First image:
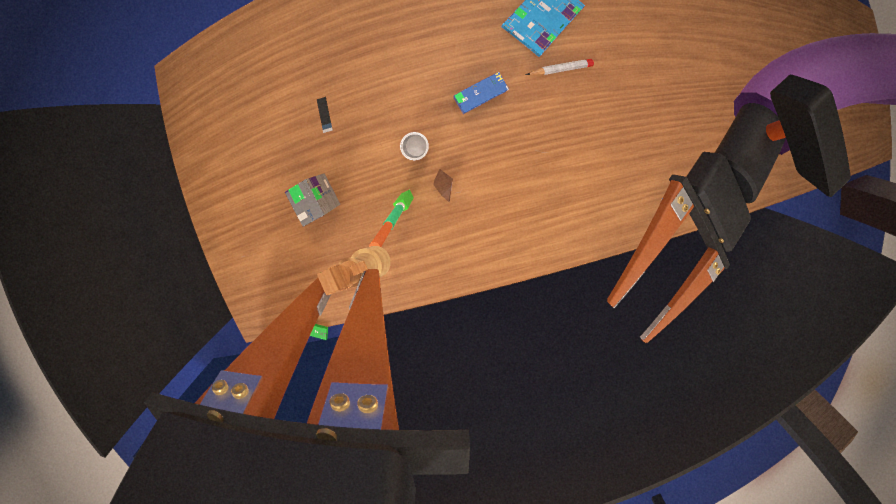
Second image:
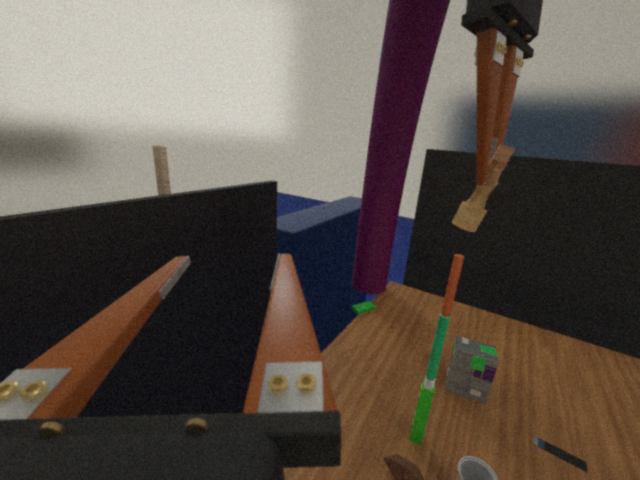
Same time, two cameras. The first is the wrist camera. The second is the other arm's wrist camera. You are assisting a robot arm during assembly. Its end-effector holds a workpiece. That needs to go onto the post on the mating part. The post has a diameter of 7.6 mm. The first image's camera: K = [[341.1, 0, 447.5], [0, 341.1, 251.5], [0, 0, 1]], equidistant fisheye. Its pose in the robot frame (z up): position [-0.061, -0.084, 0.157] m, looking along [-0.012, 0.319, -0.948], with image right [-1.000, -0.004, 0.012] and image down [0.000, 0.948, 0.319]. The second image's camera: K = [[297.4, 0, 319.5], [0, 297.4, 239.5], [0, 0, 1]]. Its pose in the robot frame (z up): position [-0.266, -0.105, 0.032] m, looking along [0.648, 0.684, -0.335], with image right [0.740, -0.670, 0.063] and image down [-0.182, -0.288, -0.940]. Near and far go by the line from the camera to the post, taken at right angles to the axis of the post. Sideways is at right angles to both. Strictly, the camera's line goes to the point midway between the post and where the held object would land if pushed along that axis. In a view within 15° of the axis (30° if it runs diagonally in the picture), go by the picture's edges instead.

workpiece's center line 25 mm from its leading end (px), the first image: (360, 267)
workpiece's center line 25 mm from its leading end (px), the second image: (478, 198)
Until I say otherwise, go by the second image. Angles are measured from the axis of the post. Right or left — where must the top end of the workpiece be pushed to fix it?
It must be pushed to the left.
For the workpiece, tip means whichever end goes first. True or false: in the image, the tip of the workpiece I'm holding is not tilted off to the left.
False
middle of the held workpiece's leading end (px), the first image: (375, 261)
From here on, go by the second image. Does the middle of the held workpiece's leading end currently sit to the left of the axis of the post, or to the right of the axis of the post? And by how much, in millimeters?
2.1 mm left
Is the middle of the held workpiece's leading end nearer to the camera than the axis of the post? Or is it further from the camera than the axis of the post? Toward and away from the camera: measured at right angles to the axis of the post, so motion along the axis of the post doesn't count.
nearer
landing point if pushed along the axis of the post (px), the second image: (456, 257)
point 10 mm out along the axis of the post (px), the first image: (371, 252)
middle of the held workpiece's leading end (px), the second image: (463, 226)
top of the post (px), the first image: (374, 247)
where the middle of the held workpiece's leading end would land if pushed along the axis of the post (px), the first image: (382, 247)
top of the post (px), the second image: (459, 255)
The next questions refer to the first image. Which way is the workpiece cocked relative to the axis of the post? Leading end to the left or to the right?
right
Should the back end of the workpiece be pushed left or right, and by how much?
Right, 12°
